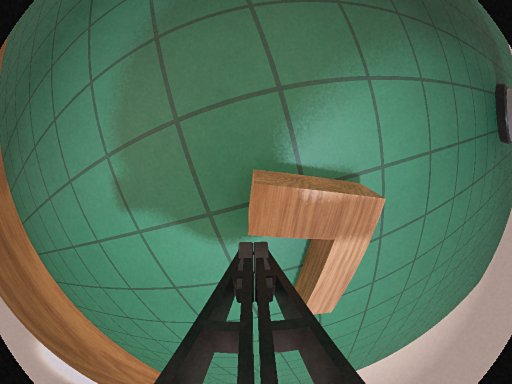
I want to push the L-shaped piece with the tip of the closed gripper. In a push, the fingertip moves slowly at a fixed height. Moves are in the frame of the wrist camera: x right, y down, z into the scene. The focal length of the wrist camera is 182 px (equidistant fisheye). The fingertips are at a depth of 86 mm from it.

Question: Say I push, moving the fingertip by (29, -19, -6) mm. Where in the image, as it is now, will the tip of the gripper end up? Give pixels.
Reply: (315, 212)

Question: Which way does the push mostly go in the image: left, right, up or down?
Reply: right

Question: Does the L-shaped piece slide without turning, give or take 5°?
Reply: No

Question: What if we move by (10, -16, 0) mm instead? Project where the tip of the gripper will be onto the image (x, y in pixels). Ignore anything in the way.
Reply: (275, 217)

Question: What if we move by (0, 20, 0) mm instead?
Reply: (253, 285)

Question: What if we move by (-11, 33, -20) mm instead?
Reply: (229, 327)
